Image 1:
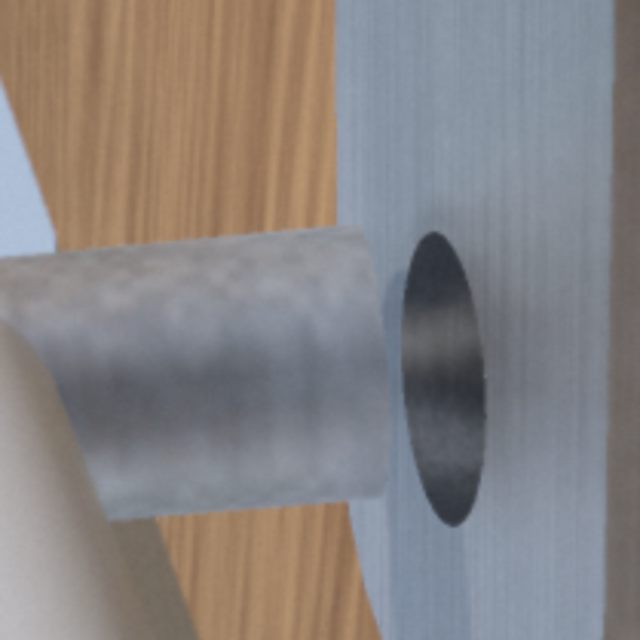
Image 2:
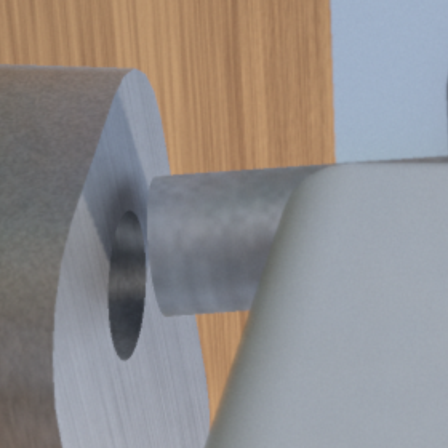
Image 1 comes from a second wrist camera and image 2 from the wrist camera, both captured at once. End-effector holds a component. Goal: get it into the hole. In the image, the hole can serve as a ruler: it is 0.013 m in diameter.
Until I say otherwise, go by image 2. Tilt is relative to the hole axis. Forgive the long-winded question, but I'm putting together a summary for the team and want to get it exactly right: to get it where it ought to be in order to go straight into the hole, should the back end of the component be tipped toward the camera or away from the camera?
Toward
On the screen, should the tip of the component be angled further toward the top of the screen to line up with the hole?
Yes
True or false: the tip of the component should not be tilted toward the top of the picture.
False
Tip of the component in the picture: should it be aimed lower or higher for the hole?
higher
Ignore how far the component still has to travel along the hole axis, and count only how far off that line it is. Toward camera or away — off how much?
3 mm away from the camera.
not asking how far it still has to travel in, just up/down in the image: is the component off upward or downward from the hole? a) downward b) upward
b
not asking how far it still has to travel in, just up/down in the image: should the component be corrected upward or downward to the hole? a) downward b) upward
a
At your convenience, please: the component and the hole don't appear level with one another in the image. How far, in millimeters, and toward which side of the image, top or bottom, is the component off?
Toward the top, 3 mm
